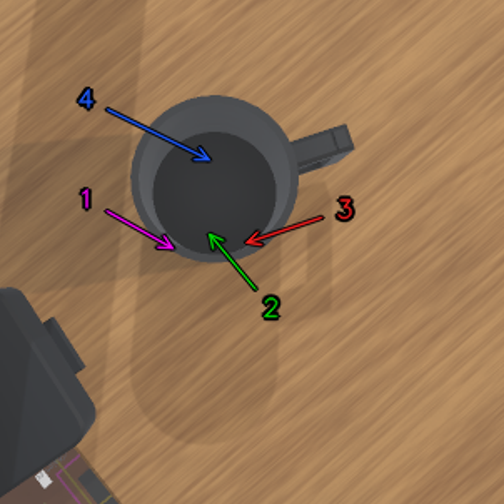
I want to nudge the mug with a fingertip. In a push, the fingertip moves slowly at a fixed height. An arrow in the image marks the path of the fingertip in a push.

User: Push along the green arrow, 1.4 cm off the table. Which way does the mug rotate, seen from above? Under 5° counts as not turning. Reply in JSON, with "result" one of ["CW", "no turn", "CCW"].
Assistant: {"result": "CW"}
